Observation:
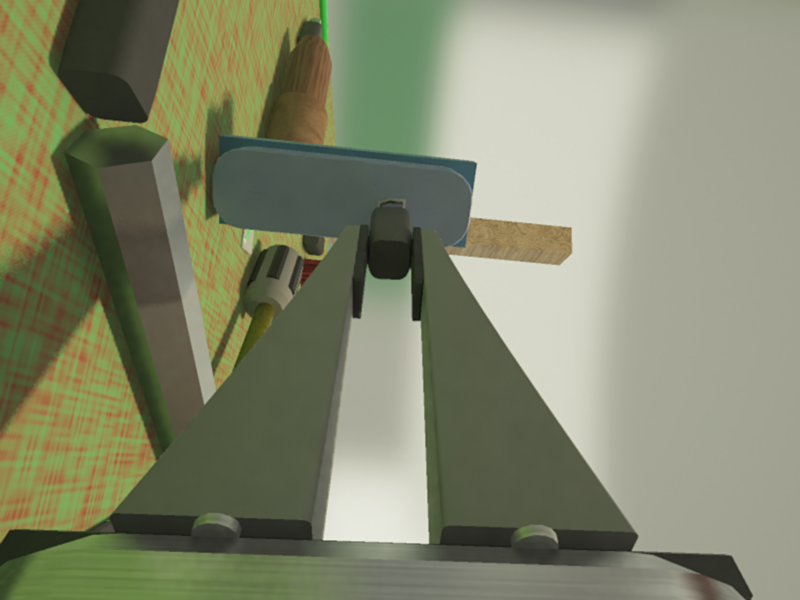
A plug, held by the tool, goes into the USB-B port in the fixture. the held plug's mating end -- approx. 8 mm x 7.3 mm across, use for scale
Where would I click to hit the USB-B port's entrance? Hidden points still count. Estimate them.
[390, 213]
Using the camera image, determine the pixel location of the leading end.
[390, 215]
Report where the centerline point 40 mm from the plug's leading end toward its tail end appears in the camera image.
[389, 256]
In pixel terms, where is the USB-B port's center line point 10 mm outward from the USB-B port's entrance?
[390, 218]
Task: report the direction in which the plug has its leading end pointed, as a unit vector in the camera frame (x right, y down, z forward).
[-0.01, -0.40, 0.91]
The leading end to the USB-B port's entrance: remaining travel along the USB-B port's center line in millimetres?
Unclear when looking along the axis: about 0 to 18 mm. A look from the side would settle it.
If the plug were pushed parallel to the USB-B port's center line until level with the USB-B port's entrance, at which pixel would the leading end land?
[390, 213]
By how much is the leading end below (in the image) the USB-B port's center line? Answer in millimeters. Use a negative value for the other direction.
0
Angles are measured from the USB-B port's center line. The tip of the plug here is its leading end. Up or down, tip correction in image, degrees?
Down 5.5°
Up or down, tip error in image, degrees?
Up 5.5°
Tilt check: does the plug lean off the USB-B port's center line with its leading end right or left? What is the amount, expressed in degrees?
Right, 0.8°
